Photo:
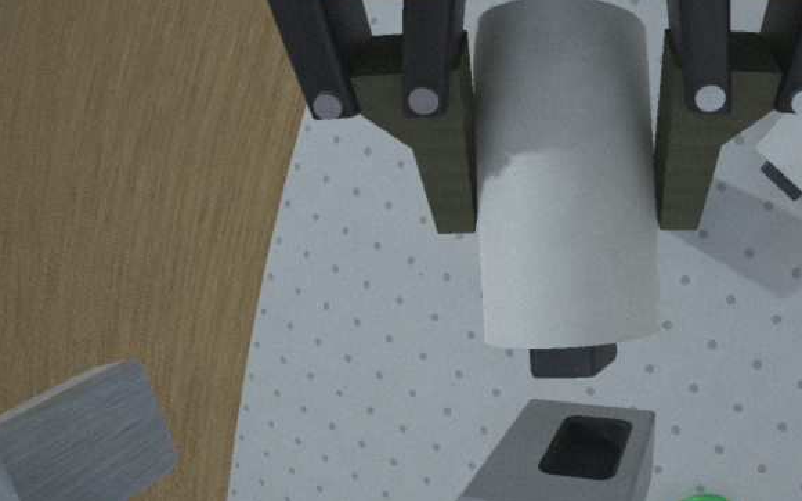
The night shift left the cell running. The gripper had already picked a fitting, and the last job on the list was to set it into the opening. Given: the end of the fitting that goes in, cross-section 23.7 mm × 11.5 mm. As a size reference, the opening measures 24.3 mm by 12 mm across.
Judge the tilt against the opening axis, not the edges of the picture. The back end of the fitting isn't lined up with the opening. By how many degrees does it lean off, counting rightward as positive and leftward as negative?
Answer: -4.5°

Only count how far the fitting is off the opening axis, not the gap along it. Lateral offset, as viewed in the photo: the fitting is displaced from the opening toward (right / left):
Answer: Left

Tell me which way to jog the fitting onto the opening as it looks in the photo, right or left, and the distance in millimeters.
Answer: Right, 2.5 millimeters

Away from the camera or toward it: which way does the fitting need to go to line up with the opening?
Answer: toward

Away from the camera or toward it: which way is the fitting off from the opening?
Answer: away

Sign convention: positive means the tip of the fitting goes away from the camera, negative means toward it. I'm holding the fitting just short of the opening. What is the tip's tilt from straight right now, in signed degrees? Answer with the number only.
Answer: -11.0

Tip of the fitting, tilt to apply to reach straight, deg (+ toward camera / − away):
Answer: -11.0°
